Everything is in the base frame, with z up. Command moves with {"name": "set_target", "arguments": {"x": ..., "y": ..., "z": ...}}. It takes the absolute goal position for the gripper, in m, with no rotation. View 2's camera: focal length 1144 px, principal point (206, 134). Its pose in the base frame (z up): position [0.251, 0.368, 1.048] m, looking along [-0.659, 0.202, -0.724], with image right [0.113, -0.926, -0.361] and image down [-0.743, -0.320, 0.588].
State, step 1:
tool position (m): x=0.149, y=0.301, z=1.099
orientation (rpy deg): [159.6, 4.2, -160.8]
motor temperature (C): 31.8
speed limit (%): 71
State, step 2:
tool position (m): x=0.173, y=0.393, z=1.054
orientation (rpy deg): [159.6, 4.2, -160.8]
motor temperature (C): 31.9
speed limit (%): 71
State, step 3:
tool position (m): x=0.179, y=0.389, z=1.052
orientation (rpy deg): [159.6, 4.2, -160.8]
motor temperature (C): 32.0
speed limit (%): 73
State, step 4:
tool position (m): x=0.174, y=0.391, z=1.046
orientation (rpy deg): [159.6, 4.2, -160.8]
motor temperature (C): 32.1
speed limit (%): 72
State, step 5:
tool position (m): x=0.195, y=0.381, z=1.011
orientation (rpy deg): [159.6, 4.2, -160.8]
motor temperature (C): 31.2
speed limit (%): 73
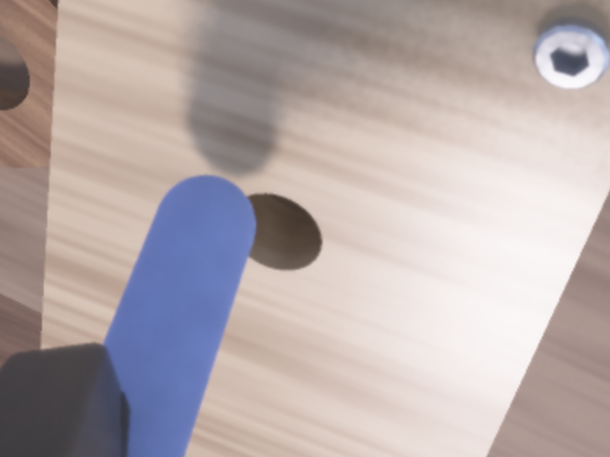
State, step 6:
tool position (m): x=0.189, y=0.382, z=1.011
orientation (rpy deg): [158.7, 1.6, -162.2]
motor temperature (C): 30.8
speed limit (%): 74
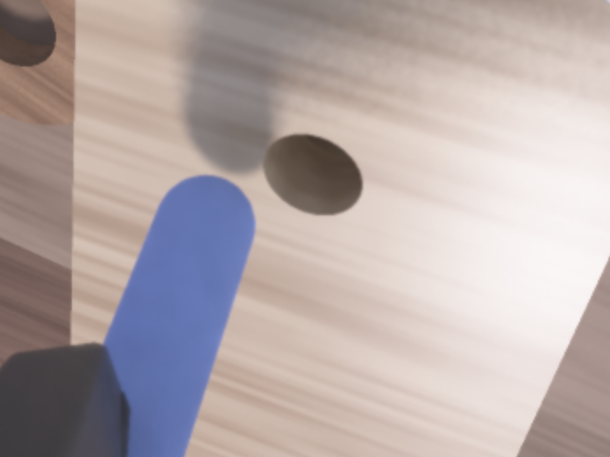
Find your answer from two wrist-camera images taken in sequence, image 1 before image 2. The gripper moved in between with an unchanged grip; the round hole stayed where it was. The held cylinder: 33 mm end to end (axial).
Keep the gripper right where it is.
{"name": "set_target", "arguments": {"x": 0.189, "y": 0.382, "z": 1.011}}
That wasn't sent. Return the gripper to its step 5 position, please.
{"name": "set_target", "arguments": {"x": 0.195, "y": 0.381, "z": 1.011}}
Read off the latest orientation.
[158.7, 1.6, -162.2]
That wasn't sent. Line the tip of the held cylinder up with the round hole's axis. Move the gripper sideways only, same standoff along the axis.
{"name": "set_target", "arguments": {"x": 0.191, "y": 0.376, "z": 1.011}}
